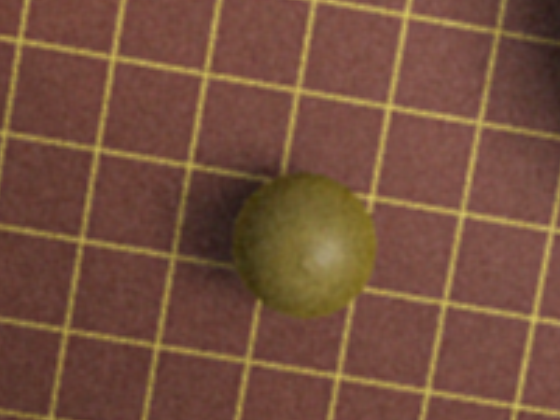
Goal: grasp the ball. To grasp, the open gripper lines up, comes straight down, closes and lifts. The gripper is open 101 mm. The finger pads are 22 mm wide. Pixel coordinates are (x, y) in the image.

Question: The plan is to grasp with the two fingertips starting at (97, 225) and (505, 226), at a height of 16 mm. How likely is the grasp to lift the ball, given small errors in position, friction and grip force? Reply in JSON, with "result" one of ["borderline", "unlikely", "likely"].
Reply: {"result": "likely"}
